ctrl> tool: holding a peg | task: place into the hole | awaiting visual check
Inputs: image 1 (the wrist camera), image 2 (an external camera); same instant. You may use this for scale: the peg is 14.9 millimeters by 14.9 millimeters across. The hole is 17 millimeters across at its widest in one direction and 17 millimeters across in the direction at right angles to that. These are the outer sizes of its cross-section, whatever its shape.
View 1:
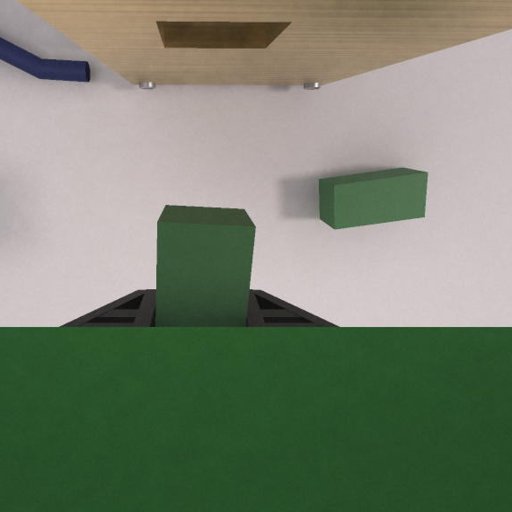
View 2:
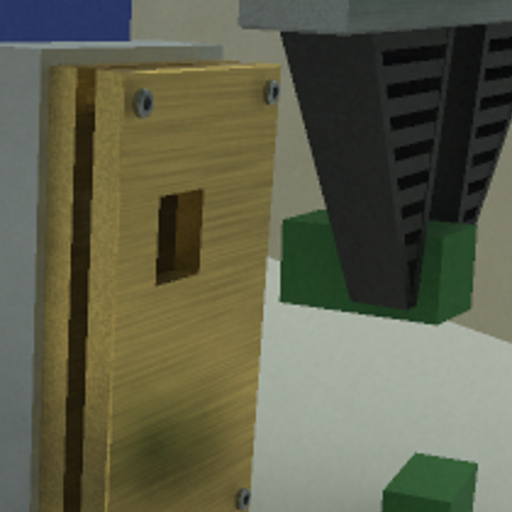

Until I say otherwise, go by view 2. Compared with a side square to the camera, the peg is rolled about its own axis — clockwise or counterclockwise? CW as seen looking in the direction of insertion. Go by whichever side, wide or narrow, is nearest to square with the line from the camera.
counterclockwise

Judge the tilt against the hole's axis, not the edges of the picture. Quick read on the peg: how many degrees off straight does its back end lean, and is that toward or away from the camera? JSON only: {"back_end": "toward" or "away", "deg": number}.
{"back_end": "toward", "deg": 3}

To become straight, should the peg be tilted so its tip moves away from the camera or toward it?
It should be tilted so its tip moves toward the camera.

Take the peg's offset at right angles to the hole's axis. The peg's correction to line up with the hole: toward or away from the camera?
Away

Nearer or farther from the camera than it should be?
nearer

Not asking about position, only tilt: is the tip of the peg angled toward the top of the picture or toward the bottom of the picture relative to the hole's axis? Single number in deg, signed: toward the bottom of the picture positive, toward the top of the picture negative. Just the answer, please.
+1

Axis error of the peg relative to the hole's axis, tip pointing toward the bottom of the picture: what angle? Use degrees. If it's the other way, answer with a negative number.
+1
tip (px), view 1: (205, 214)
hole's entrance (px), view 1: (218, 37)
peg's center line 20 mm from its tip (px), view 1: (199, 320)
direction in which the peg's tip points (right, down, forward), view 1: [0.05, -0.95, -0.31]
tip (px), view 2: (300, 255)
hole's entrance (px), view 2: (180, 236)
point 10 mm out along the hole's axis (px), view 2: (225, 243)
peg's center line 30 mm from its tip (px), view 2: (456, 274)
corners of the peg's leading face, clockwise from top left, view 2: (282, 219), (321, 208), (318, 288), (279, 302)
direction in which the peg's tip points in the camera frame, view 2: [-0.83, -0.17, 0.54]
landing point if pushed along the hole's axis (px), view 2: (175, 236)
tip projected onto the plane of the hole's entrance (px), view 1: (206, 36)

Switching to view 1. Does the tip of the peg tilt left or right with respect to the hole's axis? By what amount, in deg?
right, 3°

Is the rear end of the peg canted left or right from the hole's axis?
left
